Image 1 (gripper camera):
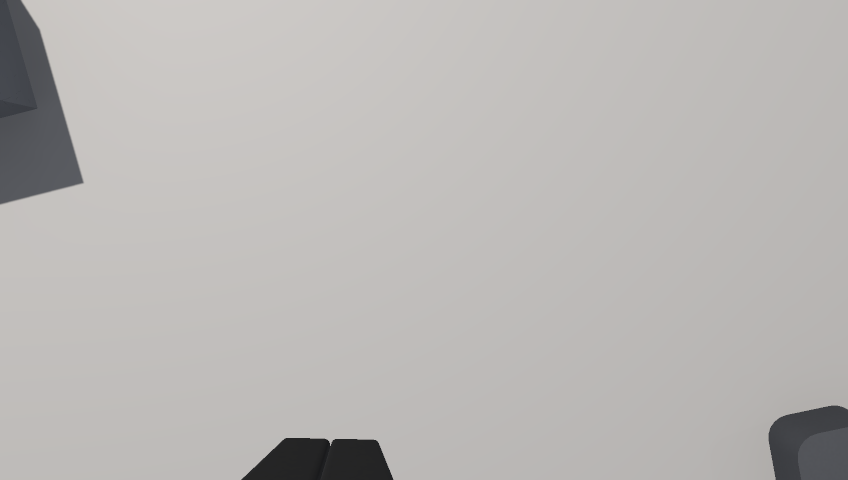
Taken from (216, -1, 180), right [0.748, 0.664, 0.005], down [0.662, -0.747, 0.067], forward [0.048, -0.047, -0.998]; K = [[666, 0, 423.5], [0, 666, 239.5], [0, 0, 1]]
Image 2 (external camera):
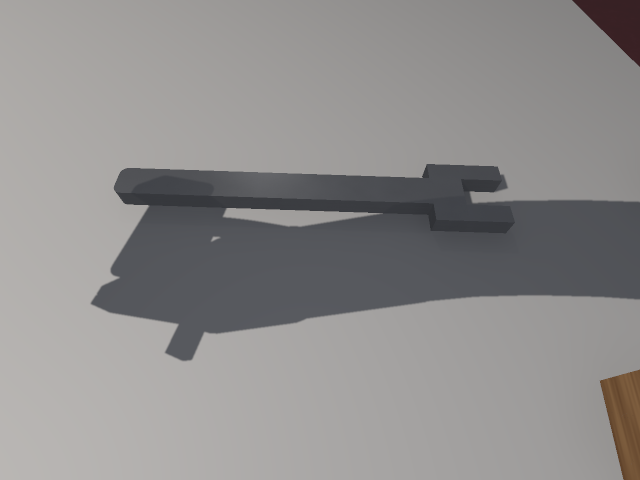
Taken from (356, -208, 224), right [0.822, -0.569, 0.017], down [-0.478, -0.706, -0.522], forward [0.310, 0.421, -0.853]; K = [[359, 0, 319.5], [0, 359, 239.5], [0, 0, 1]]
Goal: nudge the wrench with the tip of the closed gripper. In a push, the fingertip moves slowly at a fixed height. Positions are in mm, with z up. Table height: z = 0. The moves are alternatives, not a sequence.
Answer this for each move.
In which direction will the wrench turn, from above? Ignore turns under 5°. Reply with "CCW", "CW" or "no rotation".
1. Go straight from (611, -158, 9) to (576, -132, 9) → no rotation
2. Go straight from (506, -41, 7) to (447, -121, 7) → CW
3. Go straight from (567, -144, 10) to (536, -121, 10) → no rotation
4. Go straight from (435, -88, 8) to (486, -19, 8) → CW
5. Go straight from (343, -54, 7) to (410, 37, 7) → CW
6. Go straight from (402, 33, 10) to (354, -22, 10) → CCW
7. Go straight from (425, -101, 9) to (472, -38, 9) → CW
